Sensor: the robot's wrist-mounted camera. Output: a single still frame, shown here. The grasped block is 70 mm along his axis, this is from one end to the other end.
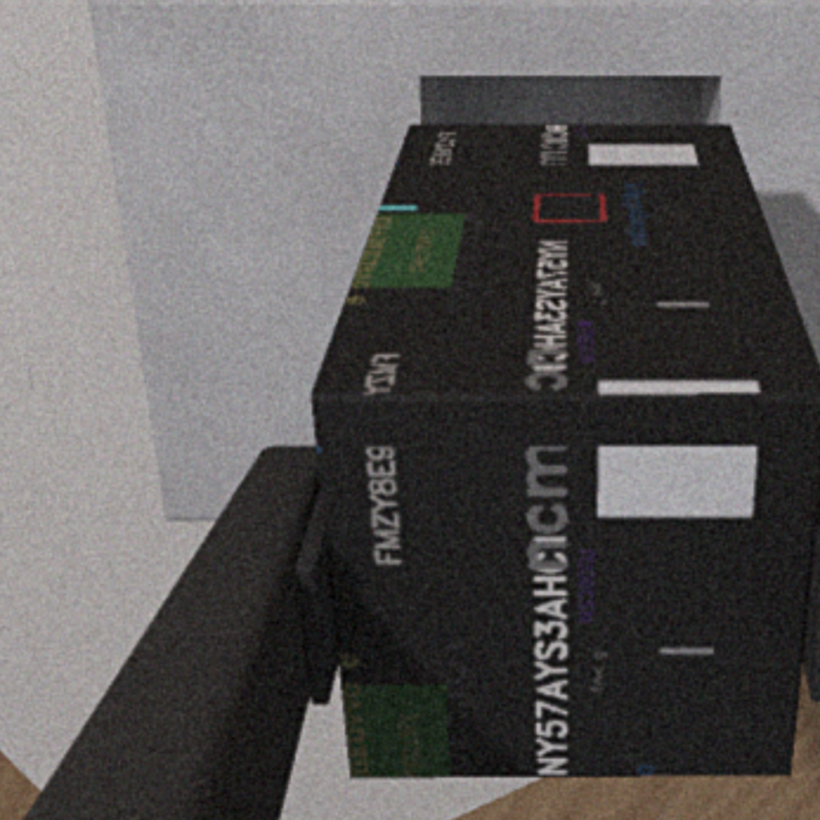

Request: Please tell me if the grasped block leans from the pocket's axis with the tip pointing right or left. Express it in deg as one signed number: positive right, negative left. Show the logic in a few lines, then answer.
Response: Tip at [570, 268]
50 mm back along its center line: [570, 474]
If it were straight, that would be at [570, 456]
The difference has a component of 0.2 px right
At about 10.06 px/mm, that's 0.2 / 10.06 = 0.0 mm
Its back end leans asin(0.0 / 50) = 0° that way
Answer: 0

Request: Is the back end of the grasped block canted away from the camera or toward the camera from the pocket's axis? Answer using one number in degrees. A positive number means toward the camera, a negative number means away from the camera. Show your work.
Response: If it were straight, the grasped block would be seen about 22° from end-on
It's seen about 24° from end-on
Its back end leans 24 - 22 = 2° away from the camera, so its tip points toward the camera
Answer: -2

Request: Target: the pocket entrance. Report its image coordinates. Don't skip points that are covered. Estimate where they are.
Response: [570, 218]

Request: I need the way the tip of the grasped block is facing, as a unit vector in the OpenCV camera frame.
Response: [-0.01, -0.43, 0.90]

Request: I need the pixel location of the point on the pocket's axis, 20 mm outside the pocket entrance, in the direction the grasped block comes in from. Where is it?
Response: [570, 267]

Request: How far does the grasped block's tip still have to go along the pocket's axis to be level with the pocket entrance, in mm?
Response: 21.7 mm

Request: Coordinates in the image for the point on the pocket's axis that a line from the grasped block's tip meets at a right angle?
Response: [570, 272]

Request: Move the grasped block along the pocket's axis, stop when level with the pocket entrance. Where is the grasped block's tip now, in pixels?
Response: [570, 215]
